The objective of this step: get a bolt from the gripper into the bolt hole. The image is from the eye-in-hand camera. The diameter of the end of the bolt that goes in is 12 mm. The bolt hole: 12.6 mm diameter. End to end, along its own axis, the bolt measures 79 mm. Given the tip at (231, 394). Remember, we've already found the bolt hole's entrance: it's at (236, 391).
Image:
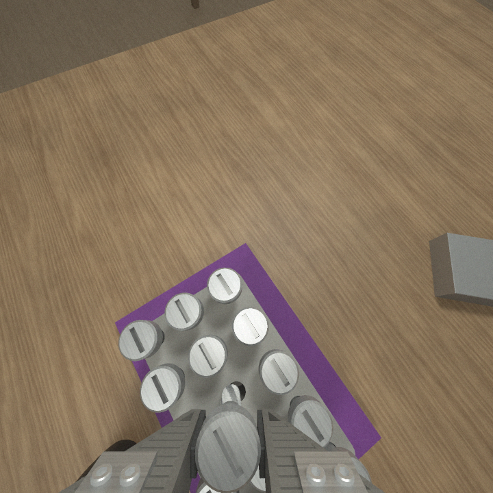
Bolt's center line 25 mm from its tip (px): (230, 405)
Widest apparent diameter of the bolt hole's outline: 22 px
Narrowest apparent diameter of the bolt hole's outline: 19 px
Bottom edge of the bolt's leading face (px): (231, 404)
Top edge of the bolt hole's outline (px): (236, 381)
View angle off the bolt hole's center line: 13°
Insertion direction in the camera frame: [-0.02, 0.34, 0.94]
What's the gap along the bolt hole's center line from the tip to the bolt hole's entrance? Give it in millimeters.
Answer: Hard to tell from nearly end-on: about 0 to 15 mm. A look from the side would help.
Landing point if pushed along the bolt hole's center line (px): (231, 393)
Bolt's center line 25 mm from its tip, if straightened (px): (229, 406)
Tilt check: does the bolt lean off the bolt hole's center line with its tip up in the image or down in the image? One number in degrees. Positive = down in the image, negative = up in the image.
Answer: 1
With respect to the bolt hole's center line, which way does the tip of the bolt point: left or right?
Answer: Left
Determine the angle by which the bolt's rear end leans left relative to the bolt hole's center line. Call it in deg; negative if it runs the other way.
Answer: -2
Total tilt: 2°
